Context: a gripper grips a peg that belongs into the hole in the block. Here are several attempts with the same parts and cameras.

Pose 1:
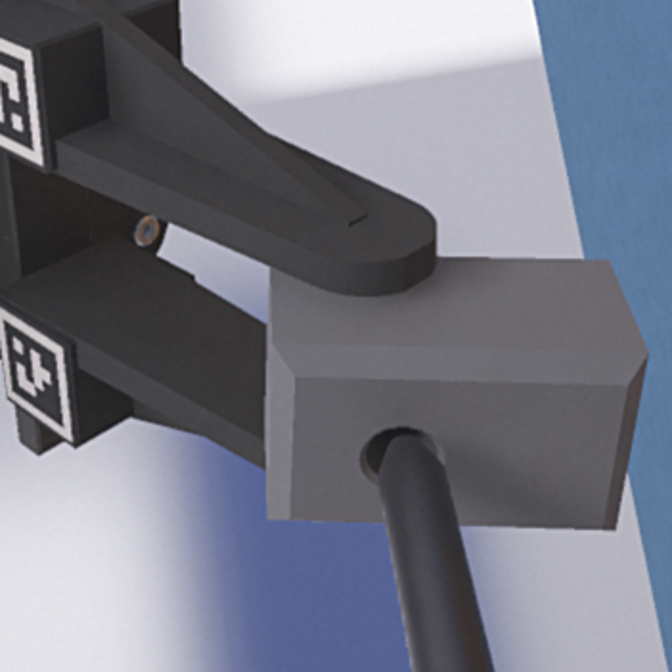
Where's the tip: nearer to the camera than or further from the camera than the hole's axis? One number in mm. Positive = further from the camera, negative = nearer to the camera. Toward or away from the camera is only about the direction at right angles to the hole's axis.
-3

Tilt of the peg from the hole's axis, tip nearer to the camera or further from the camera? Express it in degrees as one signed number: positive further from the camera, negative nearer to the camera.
-2

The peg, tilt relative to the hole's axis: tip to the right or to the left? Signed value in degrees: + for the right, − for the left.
-2

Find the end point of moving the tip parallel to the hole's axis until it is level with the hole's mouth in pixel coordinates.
[403, 435]

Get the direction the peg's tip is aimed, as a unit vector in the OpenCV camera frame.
[0.02, -0.47, 0.88]

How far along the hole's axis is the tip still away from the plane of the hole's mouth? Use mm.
2 mm

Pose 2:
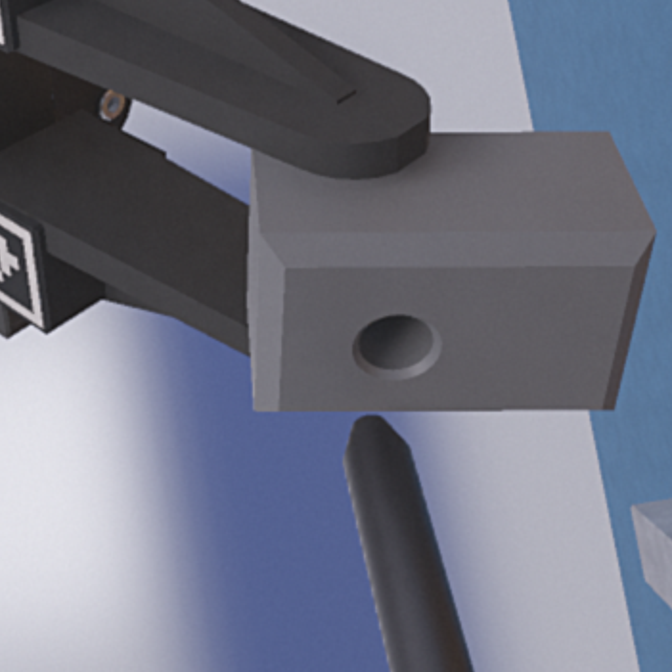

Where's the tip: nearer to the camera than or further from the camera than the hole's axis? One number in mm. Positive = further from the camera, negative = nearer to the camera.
+7

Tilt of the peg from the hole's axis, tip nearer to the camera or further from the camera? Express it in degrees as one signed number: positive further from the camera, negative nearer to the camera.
-1

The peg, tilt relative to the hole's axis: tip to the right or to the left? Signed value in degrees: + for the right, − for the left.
-4

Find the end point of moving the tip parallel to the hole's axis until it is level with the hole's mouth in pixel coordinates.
[365, 405]

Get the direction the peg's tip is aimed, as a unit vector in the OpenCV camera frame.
[-0.06, -0.55, 0.83]

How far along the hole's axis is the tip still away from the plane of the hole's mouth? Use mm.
3 mm
